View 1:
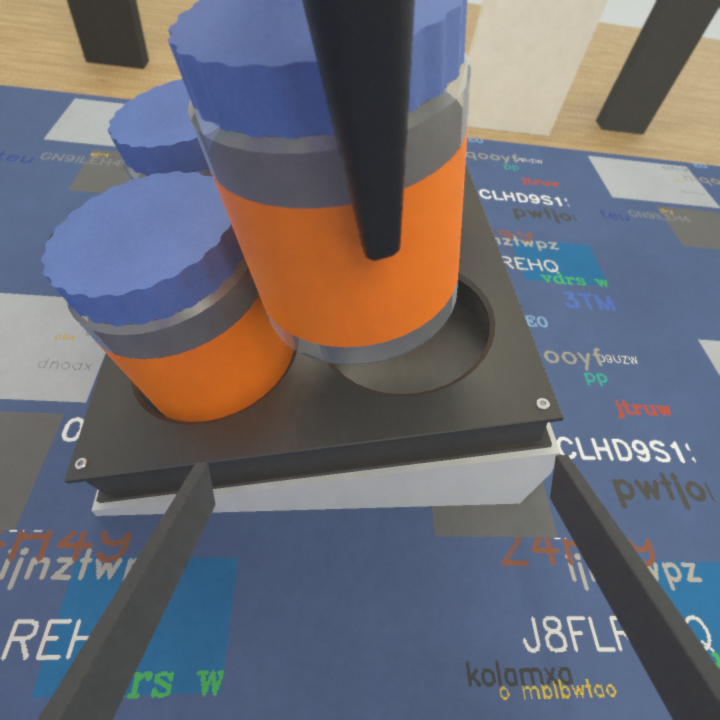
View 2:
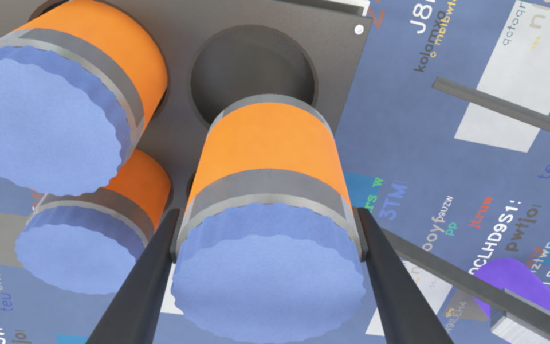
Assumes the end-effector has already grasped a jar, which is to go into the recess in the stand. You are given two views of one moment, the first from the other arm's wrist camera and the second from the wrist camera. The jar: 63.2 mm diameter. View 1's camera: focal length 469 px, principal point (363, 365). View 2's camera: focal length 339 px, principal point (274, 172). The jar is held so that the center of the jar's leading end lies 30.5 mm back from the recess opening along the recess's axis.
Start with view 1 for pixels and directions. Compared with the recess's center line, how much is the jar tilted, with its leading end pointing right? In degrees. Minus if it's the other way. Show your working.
Leading end at (361, 293)
30 mm back along its center line: (349, 217)
If it were straight, that would be at (347, 219)
The difference has a component of 1.7 px right
At about 3.49 px/mm, that's 1.7 / 3.49 = 0.5 mm
Its tail end leans asin(0.5 / 30) = 1° that way, so its leading end points left
So: -1
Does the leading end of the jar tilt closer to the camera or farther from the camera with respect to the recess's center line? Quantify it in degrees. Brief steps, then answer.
Leading end at (361, 293)
30 mm back along its center line: (349, 217)
If it were straight, that would be at (347, 219)
The difference has a component of 0.9 px farther from the camera
At about 2.14 px/mm, that's 0.9 / 2.14 = 0.4 mm
Its tail end leans asin(0.4 / 30) = 1° that way, so its leading end points closer to the camera
So: closer, 1°
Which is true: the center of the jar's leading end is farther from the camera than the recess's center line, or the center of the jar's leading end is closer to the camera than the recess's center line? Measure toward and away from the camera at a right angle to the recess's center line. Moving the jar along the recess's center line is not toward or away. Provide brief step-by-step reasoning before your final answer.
View 1: leading end at (361, 293), recess at (404, 322)
View 2: leading end at (270, 150), recess at (252, 93)
Let g be the gap along the axis, d the offset away from view 1's camera, and s the offset to the right in view 1
s ≈ -14.3 mm
In view 1 it looks 10.9 mm out along the axis: 0.66 g + 0.75 d + 0.04 s = 10.9
In view 2 it looks 10.8 mm across the axis (right is positive): -1.0 d + 0.06 s = 10.8
Solving: g = 30.6 mm, d = -11.7 mm
So: closer
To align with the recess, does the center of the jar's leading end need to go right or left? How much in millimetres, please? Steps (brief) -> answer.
Leading end at (361, 293), recess at (404, 322)
Gap along the axis ≈ 30.5 mm
Pushed straight in, it lands at (371, 349)
Its miss has a component of 36.2 px left
Scale that way ≈ 2.53 px/mm
Offset = 36.2 / 2.53 = 14.3 mm
So: right, 14.3 mm
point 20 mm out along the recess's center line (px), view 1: (401, 286)
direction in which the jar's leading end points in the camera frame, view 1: [0.11, 0.60, 0.79]
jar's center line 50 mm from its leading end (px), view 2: (269, 225)
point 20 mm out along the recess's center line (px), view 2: (251, 111)
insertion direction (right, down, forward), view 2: [-0.01, -0.64, 0.77]
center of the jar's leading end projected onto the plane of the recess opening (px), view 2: (270, 119)
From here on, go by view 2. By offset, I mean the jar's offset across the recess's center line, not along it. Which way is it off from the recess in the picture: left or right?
Right
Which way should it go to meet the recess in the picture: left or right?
Left
